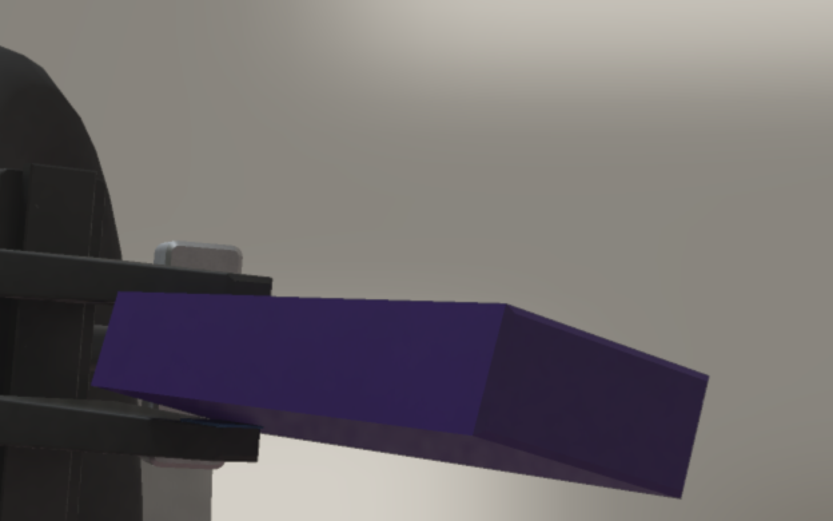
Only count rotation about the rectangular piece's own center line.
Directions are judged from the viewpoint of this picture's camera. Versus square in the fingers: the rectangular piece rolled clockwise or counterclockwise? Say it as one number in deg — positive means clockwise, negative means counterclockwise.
12.1
